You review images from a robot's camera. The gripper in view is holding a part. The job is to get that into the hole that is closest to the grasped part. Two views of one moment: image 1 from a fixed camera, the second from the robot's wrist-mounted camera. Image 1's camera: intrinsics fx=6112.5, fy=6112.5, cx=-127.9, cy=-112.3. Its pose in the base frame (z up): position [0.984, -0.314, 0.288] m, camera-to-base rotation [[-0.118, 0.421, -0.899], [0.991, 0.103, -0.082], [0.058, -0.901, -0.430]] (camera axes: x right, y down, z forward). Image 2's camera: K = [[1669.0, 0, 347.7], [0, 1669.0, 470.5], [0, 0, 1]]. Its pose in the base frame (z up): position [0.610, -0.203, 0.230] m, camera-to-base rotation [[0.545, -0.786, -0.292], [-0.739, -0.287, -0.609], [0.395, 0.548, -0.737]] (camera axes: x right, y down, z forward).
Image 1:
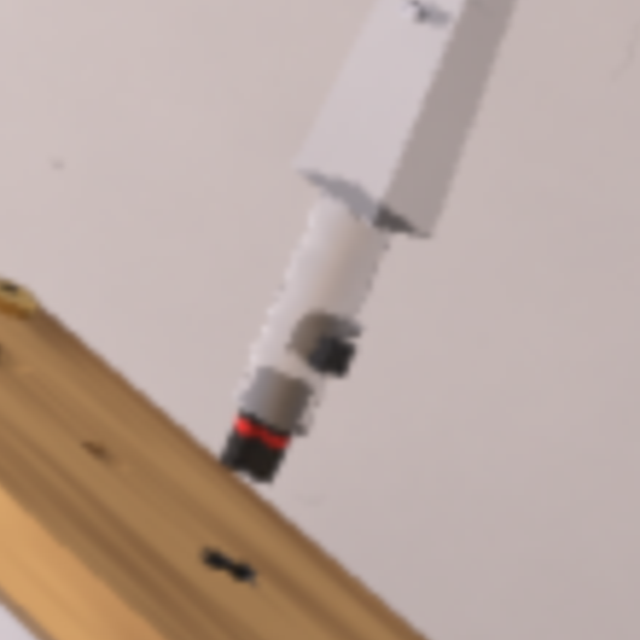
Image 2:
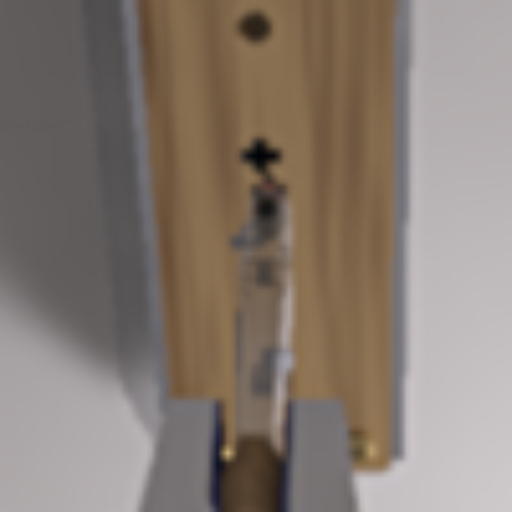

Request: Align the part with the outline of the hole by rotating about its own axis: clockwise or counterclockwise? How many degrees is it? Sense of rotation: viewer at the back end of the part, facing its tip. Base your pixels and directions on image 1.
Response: Can't tell exactly from this view: somewhere between 16° clockwise and 21° counterclockwise. A closer look or another angle would help.
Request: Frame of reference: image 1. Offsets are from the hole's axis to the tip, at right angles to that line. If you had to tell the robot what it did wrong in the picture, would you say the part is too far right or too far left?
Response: I'd say it's too far left.
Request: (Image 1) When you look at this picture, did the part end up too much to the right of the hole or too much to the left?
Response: left
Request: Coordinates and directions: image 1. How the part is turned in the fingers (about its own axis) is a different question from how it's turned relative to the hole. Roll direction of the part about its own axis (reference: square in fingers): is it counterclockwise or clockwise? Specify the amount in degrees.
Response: Unclear from this view: somewhere between 30° clockwise and 7° counterclockwise. A closer look or another angle would help.
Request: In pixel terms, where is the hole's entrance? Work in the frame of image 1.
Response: (229, 565)
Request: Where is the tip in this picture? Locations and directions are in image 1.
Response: (246, 470)
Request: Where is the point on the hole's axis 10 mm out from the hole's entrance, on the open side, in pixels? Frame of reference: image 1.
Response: (279, 454)
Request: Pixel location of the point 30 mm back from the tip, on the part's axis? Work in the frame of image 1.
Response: (394, 126)
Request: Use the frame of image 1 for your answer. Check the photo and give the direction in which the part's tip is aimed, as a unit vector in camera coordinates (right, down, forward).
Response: [-0.37, 0.91, 0.19]
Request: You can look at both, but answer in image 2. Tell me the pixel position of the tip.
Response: (269, 190)
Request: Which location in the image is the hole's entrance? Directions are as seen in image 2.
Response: (260, 156)
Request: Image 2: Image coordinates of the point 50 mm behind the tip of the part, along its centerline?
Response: (257, 414)
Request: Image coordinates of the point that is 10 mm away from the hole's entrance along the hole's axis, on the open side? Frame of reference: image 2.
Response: (258, 190)
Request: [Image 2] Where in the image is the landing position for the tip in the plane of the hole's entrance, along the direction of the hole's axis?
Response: (270, 164)
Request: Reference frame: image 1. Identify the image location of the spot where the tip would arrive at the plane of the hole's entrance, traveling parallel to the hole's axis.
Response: (207, 556)
